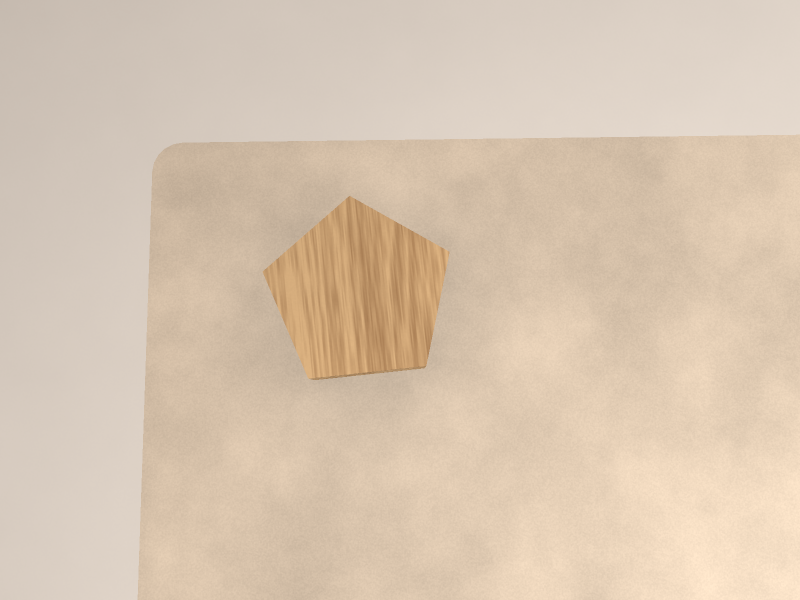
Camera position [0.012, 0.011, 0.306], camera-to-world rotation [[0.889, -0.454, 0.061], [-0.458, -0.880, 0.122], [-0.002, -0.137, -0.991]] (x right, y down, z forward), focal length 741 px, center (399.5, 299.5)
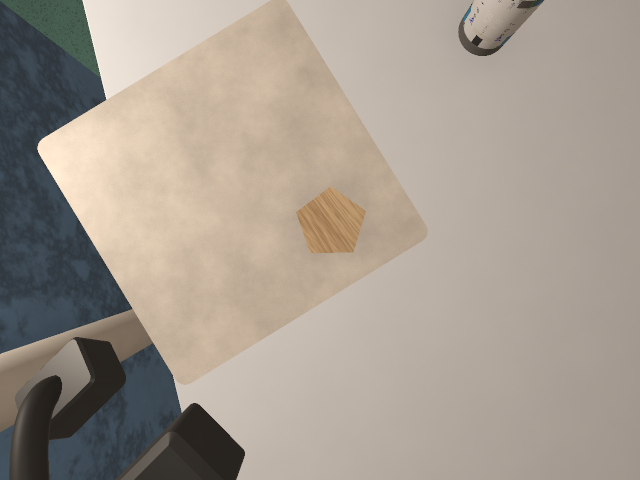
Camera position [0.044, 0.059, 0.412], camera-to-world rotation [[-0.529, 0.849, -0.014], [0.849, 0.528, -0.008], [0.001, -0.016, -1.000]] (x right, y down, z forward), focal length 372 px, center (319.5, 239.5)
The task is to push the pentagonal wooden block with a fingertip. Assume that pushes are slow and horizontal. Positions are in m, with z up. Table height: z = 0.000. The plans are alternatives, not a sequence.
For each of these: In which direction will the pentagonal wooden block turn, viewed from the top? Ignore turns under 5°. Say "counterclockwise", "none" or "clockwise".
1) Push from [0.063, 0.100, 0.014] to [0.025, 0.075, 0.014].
counterclockwise
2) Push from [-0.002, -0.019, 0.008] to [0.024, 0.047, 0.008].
counterclockwise
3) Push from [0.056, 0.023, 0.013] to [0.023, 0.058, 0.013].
counterclockwise
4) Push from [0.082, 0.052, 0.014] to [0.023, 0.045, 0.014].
clockwise
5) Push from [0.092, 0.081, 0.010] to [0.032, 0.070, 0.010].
counterclockwise
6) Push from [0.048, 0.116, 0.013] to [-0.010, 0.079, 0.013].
counterclockwise
